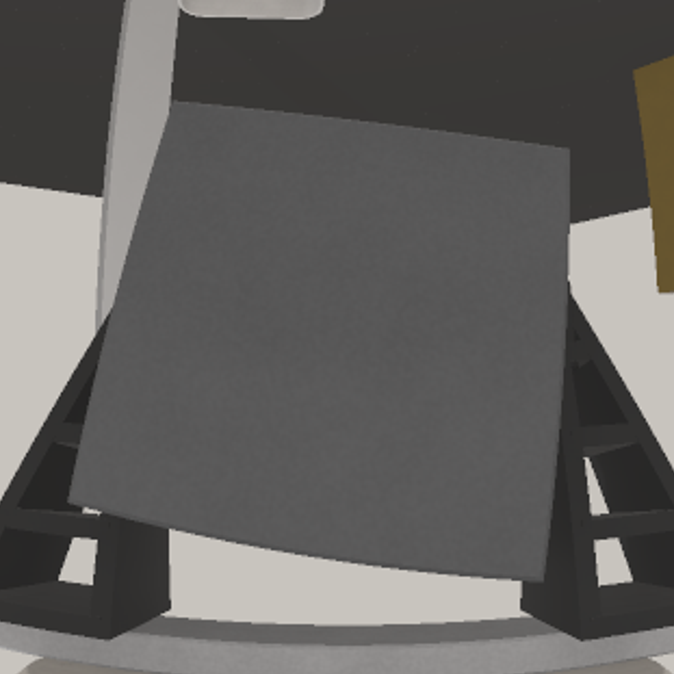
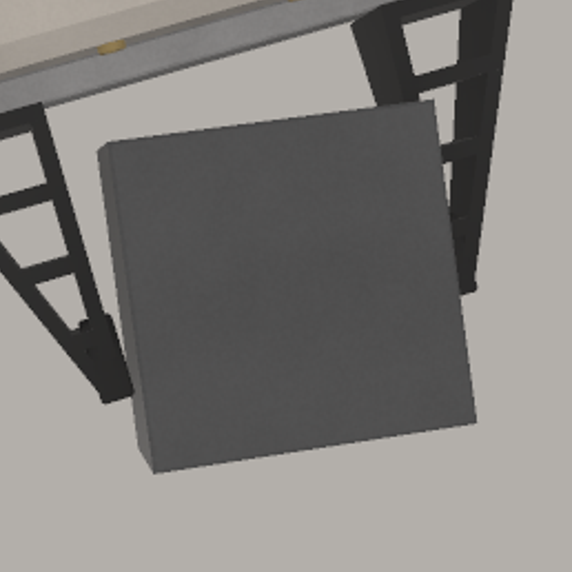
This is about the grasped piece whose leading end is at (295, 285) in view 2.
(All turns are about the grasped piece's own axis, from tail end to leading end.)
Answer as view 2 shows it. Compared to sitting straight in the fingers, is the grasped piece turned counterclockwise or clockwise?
Clockwise
